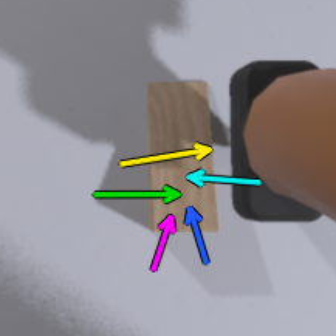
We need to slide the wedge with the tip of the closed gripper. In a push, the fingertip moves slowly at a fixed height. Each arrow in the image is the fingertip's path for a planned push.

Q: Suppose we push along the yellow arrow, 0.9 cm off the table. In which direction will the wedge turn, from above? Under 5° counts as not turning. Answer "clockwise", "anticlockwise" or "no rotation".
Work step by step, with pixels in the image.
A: The push goes from (122, 164) to (209, 149).
In the image, it goes mostly right.
The center of mass is at (180, 175).
The push's line passes above the center of mass.
Pushing right, above the center of mass, turns it clockwise.
Answer: clockwise
